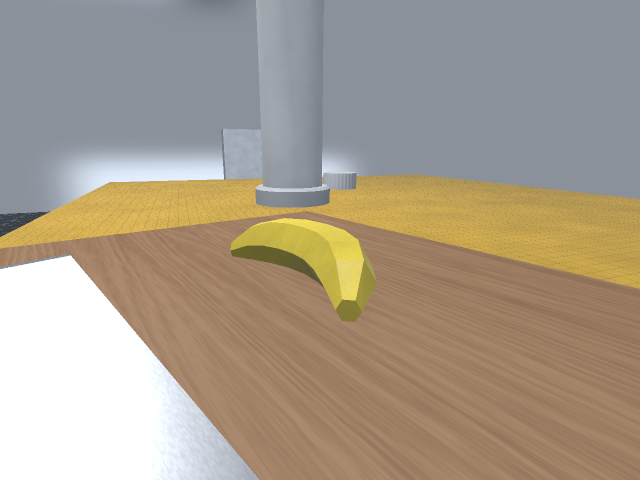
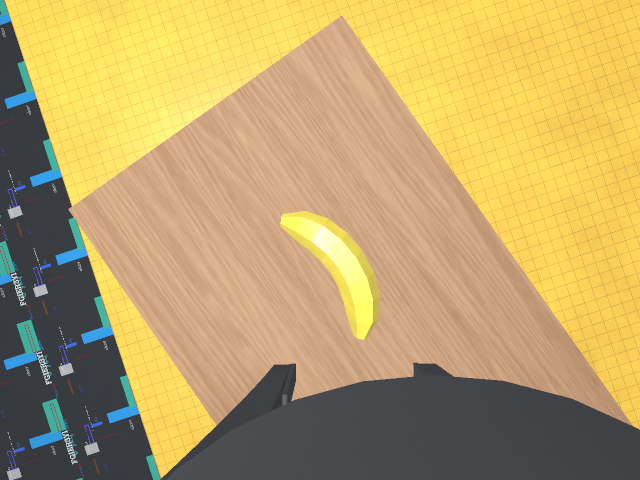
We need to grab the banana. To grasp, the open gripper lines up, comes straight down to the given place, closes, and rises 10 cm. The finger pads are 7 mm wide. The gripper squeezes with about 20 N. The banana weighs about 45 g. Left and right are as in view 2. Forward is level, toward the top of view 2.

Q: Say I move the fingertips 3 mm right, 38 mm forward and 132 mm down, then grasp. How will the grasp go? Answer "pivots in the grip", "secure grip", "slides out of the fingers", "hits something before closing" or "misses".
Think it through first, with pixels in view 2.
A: Open fingertips: (315, 261) and (377, 260)
Their height above the table: 8 mm
Way in: clear.
The fingers overlap it by 17 mm from their tips.
Width at the pads: 37 mm
Once gripped, the pads press on it about 10° from head-on.
Weight: about 45 g
Center of mass: (340, 266), 5 mm horizontally from the middle of where it's gripped
The pads can hold that.
Answer: secure grip

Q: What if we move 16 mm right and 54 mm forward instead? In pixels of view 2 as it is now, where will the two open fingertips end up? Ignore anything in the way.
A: (336, 237) and (453, 236)

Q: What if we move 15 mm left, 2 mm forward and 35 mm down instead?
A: (271, 342) and (366, 341)
